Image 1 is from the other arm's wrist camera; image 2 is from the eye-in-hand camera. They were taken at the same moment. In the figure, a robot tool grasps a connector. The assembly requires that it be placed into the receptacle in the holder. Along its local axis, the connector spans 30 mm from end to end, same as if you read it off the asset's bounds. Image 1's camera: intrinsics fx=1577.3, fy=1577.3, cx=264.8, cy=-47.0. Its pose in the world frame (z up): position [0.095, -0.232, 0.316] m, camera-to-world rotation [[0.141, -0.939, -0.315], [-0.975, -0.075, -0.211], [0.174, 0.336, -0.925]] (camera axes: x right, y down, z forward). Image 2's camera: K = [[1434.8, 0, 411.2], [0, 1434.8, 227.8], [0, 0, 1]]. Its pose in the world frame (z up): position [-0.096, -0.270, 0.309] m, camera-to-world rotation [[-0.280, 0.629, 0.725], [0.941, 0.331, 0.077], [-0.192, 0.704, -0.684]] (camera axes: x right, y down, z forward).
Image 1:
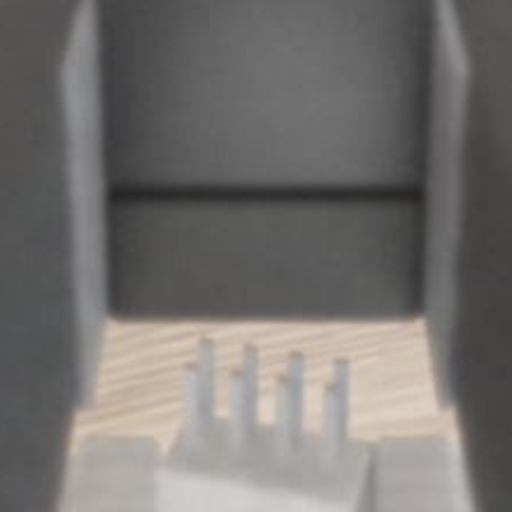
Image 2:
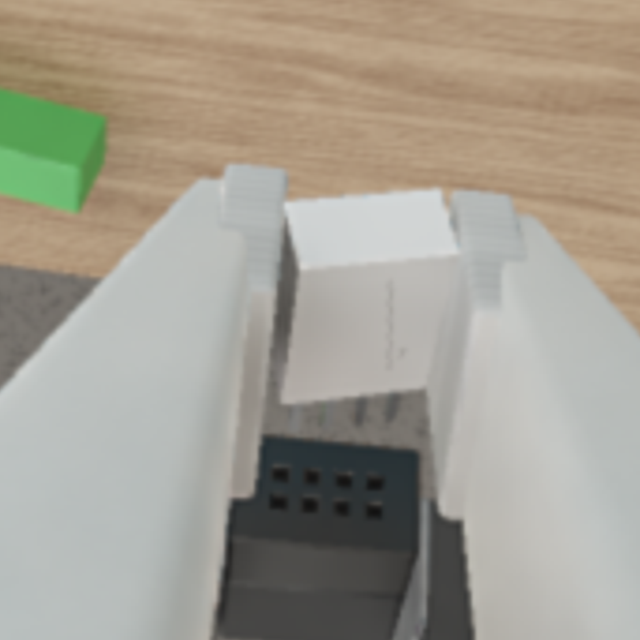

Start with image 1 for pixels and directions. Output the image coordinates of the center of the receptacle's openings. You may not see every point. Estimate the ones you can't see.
(265, 272)
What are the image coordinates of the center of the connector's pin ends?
(266, 363)
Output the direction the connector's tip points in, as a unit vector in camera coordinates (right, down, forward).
[0.00, -0.95, -0.32]
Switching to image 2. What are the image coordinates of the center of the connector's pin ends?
(338, 408)
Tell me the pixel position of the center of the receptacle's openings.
(327, 491)
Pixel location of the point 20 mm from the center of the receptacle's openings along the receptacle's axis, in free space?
(347, 388)
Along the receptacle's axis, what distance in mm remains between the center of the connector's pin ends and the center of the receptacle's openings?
10.1 mm
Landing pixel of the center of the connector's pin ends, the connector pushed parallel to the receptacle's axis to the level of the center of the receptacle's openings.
(328, 458)
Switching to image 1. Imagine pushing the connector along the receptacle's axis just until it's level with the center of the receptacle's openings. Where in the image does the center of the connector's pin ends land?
(266, 242)
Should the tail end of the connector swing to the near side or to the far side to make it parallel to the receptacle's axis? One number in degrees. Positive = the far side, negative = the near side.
0
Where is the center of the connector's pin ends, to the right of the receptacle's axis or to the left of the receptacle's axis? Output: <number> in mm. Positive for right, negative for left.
0.1
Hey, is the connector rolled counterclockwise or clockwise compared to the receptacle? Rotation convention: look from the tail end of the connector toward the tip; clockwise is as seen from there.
counterclockwise
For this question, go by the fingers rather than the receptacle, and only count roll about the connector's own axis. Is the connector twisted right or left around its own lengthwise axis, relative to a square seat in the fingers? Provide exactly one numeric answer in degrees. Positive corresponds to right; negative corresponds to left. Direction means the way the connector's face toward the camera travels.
-15
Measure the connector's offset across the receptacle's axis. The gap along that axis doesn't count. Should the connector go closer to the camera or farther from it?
Closer
